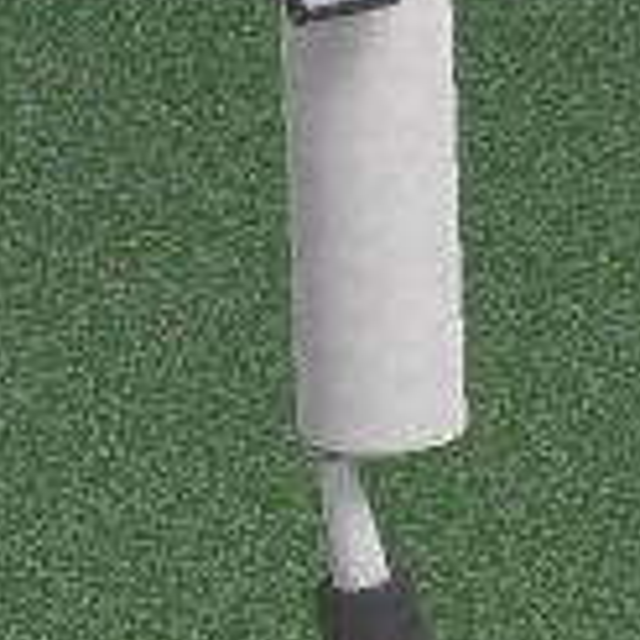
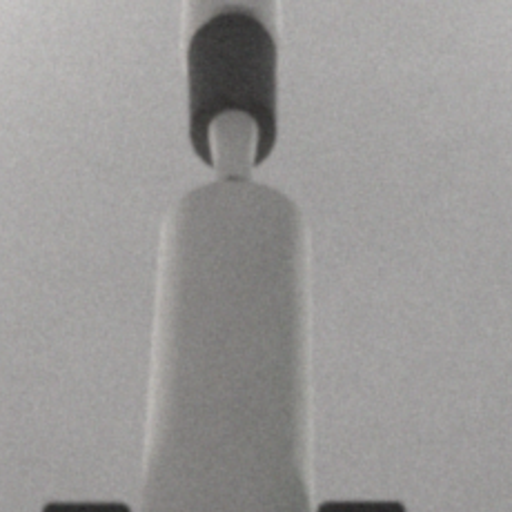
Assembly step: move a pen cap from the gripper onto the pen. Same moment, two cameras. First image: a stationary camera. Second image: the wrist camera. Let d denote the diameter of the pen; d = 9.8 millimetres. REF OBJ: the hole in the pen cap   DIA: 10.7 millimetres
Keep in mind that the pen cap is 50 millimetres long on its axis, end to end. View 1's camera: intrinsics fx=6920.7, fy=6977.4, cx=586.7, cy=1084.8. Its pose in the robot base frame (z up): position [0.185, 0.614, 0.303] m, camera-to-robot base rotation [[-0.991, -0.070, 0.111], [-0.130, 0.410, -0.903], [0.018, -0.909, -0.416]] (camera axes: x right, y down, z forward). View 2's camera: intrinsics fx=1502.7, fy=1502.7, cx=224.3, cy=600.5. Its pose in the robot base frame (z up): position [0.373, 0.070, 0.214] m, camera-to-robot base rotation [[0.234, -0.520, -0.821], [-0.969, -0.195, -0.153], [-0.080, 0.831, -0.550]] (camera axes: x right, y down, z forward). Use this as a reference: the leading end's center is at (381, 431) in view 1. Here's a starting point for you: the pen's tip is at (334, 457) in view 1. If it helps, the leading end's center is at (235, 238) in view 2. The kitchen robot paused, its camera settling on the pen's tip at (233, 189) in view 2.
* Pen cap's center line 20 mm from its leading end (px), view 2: (230, 390)
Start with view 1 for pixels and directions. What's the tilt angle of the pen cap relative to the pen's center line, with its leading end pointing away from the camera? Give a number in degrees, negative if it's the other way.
1
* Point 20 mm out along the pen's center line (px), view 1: (286, 233)
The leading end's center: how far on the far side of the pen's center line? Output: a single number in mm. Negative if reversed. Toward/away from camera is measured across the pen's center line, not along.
0.2
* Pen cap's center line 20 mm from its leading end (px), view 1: (373, 203)
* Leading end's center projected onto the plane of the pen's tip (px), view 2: (235, 231)
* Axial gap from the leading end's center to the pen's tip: 1.3 mm
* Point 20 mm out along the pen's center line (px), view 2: (235, 309)
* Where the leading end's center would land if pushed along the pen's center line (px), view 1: (384, 445)
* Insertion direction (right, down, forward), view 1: [0.19, 0.92, 0.35]
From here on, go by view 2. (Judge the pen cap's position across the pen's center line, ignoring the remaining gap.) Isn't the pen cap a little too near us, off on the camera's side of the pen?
No
